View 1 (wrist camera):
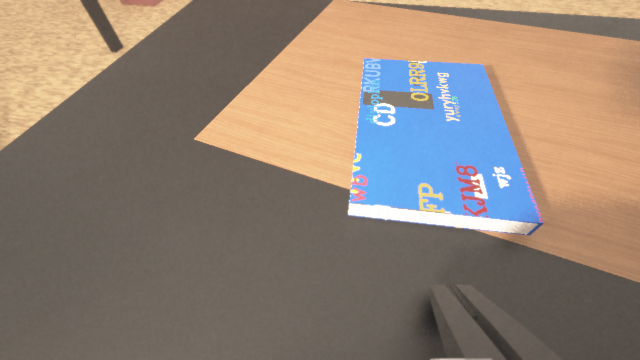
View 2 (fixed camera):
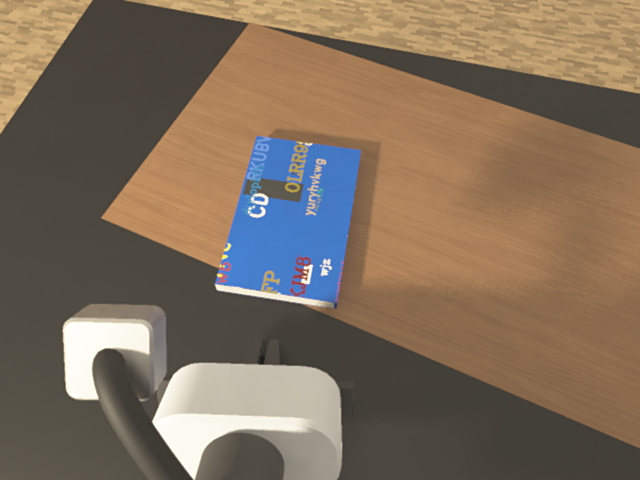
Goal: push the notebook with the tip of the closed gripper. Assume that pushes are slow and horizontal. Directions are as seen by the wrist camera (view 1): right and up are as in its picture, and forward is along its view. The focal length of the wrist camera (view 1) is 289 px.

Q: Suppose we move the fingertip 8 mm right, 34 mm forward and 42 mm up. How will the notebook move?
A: It slides along with almost no turn.

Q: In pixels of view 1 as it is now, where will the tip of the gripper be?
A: [435, 189]

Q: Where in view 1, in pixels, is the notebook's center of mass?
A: [427, 126]
